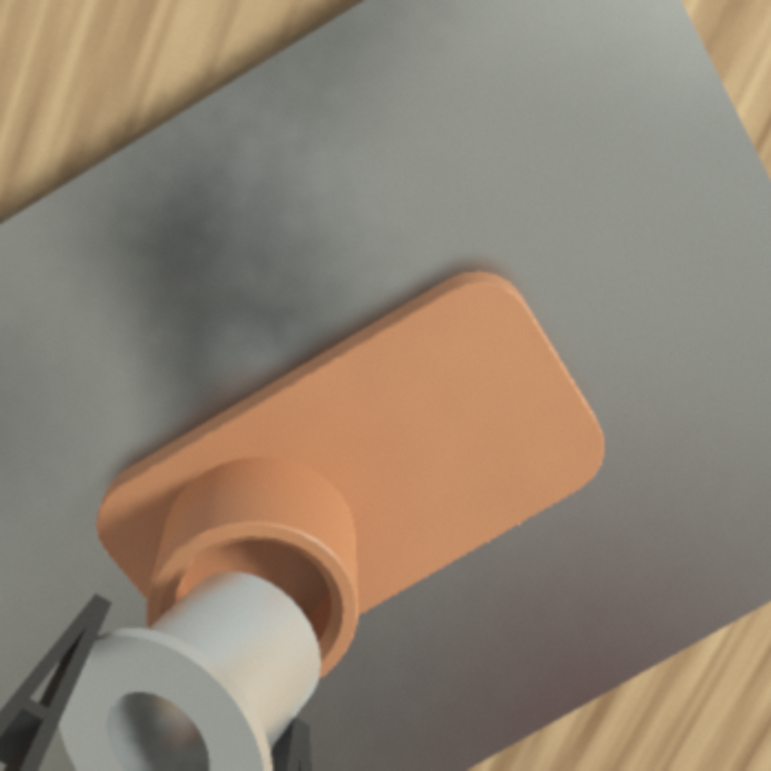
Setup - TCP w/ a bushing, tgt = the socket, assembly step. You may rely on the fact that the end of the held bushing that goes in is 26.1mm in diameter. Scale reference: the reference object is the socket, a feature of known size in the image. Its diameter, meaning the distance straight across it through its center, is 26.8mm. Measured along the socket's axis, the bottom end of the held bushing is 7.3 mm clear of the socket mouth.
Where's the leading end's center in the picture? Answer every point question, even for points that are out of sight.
(249,643)
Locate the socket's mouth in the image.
(252,615)
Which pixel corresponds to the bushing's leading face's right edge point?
(319,671)
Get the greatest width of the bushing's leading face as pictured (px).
160
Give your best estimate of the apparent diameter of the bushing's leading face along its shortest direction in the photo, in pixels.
116
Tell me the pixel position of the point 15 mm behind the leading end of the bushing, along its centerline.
(198,700)
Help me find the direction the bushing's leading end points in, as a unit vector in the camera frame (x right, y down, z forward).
[0.35, -0.25, 0.90]
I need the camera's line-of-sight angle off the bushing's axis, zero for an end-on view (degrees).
46
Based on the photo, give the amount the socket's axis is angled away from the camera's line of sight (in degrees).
36
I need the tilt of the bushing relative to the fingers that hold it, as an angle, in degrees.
21
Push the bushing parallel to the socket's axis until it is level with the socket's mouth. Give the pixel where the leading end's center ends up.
(252,615)
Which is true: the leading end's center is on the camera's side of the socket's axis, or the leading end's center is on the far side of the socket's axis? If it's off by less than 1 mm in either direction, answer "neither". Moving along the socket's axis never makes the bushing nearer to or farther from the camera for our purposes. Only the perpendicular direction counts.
neither
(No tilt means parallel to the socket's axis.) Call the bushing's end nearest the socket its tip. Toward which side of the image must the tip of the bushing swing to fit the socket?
Left
